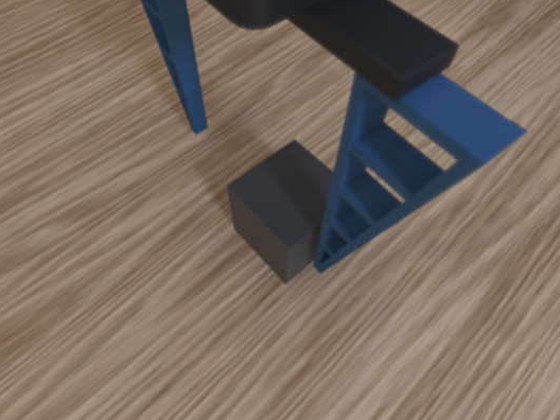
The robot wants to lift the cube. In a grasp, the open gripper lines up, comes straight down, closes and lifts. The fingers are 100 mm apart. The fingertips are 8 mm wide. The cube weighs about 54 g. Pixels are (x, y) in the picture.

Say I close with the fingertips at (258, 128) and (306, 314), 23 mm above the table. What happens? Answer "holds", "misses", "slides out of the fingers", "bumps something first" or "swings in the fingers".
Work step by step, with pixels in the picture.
Way in: clear.
The fingers overlap it by 17 mm from their tips.
Width at the pads: 47 mm
Once gripped, the pads press on it about 10° from head-on.
Weight: about 54 g
Center of mass: (290, 213), 6 mm horizontally from the middle of where it's gripped
The pads can hold that.
Answer: holds
